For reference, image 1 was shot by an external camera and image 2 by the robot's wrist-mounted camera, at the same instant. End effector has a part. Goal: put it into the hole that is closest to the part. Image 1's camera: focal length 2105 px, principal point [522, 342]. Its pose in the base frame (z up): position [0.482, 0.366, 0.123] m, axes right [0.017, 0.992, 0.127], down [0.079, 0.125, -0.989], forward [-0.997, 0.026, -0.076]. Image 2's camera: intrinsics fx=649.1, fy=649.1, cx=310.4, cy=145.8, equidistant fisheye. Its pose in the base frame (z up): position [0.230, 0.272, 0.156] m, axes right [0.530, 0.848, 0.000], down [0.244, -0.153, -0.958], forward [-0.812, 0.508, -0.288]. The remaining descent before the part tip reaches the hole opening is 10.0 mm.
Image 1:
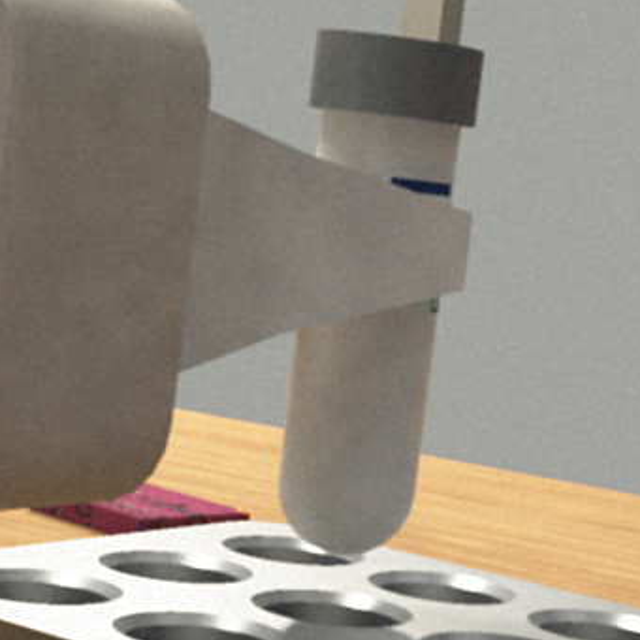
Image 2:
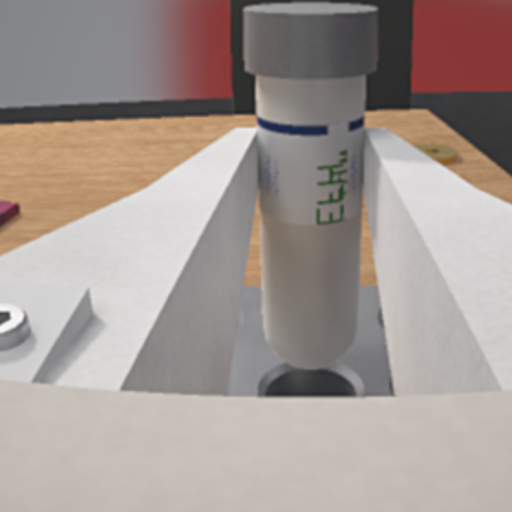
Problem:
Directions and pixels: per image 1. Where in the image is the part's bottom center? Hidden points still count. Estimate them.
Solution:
[338, 552]
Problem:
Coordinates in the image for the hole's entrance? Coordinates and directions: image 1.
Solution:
[331, 607]
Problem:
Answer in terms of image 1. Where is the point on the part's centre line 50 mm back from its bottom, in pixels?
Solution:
[372, 276]
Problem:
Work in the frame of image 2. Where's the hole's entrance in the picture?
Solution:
[310, 389]
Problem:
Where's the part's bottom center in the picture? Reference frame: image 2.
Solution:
[310, 360]
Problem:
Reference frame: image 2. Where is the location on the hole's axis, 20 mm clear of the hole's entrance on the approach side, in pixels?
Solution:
[310, 329]
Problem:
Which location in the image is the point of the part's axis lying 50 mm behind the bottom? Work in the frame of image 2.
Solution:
[310, 186]
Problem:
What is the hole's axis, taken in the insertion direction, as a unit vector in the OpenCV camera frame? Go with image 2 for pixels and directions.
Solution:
[0.00, 0.96, 0.29]
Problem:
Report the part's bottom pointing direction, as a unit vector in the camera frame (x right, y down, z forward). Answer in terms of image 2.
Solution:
[0.00, 0.96, 0.29]
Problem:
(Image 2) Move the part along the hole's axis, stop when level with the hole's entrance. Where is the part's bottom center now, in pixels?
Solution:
[310, 389]
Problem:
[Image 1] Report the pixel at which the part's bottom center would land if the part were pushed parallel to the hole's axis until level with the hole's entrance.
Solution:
[331, 607]
